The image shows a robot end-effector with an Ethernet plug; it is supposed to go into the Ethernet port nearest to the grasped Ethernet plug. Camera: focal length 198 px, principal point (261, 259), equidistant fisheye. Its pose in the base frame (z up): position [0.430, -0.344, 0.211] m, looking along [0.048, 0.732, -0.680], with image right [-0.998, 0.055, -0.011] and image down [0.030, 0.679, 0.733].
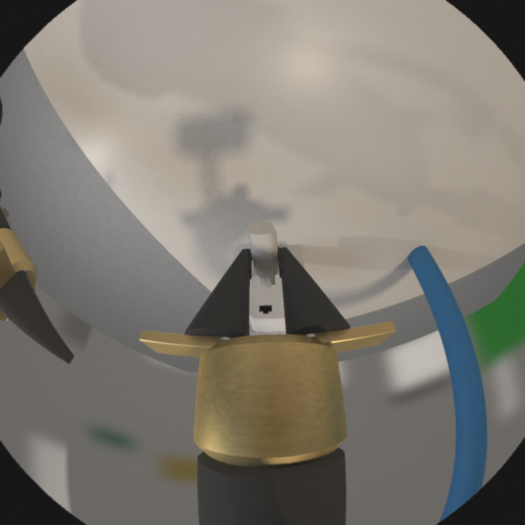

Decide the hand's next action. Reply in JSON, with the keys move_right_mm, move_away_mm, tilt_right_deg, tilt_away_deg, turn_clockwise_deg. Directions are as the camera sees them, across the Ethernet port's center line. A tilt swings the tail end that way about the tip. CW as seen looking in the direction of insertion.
{"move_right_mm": -3.5, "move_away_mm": -1.1, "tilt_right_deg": 2, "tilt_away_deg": 1, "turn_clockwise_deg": 2}

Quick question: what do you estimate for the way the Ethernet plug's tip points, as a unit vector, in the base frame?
[-0.04, 1.00, -0.02]

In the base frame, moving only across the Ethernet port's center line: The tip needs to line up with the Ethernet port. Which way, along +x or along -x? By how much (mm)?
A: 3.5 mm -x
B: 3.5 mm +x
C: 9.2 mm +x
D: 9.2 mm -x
B

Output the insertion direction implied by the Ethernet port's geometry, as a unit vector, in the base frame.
[0.00, 1.00, 0.00]

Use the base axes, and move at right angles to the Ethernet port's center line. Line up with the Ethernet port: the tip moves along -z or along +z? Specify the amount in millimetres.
1.3 mm +z
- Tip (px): (268, 281)
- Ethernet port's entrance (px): (265, 308)
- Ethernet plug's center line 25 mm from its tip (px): (265, 261)
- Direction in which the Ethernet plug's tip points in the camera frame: [0.10, 0.66, 0.75]
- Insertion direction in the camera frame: [0.06, 0.68, 0.73]
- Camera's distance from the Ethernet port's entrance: 19.2 cm
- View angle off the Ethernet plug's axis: 35°
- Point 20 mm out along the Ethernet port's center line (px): (264, 297)
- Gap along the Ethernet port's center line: 41.6 mm
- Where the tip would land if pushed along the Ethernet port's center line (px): (269, 307)
